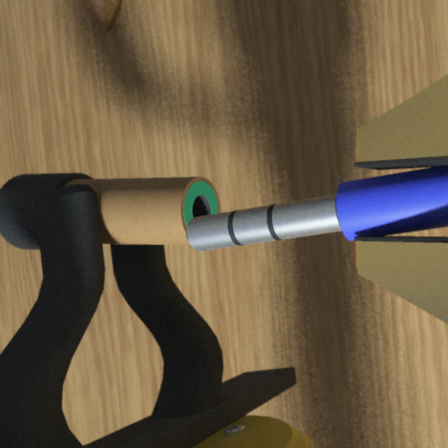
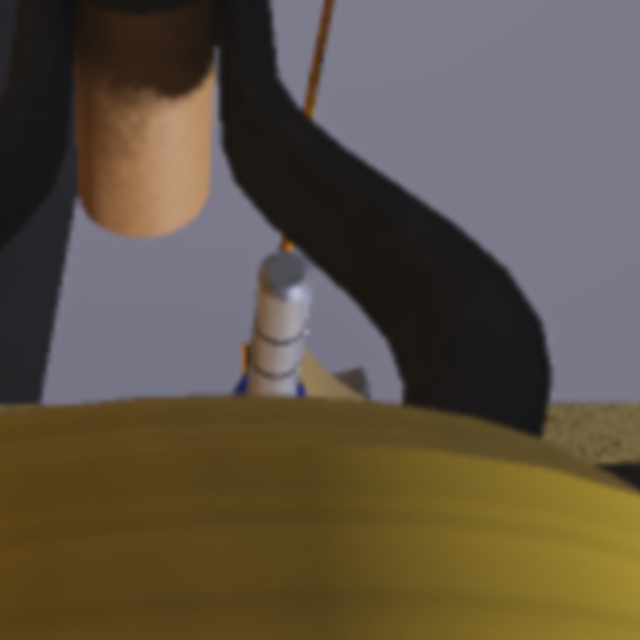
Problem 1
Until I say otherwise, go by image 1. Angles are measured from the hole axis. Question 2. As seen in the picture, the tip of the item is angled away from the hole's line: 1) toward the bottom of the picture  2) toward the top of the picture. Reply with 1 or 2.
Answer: 1
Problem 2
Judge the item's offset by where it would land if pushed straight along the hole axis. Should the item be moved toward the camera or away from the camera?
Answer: away from the camera
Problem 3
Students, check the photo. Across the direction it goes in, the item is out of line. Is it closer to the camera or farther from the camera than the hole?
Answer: Closer
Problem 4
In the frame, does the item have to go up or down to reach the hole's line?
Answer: It has to go up in the frame.
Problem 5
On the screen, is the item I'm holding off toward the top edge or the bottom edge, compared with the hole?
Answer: bottom
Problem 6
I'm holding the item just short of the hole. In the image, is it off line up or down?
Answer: down
